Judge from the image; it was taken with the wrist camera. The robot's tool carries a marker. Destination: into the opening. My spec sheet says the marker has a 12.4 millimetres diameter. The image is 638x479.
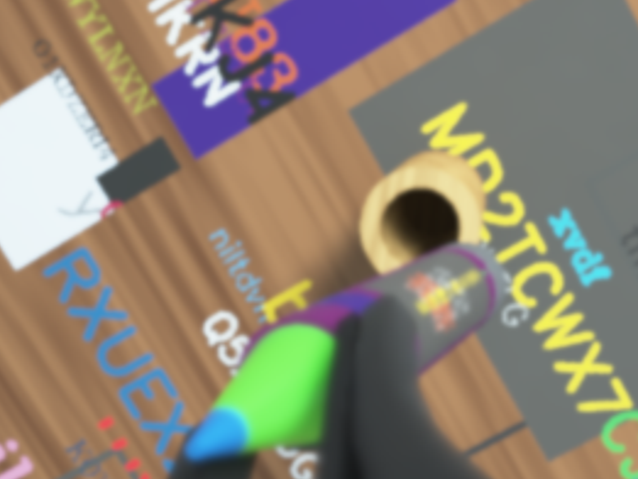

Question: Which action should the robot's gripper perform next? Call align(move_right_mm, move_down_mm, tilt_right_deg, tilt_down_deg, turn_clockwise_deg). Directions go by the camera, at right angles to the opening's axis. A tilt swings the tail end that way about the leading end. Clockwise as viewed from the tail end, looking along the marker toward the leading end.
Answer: align(-7.9, -5.9, 10, 2, 0)
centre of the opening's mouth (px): (420, 227)
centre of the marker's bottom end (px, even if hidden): (465, 283)
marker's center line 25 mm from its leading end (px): (426, 307)
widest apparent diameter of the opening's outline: 82 px
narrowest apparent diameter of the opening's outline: 81 px
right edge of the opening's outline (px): (461, 228)
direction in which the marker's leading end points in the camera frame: [0.25, -0.22, 0.94]
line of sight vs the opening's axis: 7°

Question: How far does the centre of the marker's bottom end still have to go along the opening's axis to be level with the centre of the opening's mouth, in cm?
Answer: Can't tell exactly when looking along the axis: roughly 1 to 3.1 cm. A look from the side would help.
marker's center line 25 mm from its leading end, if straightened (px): (459, 314)
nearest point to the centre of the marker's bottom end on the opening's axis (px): (412, 242)
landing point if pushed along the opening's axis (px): (469, 265)
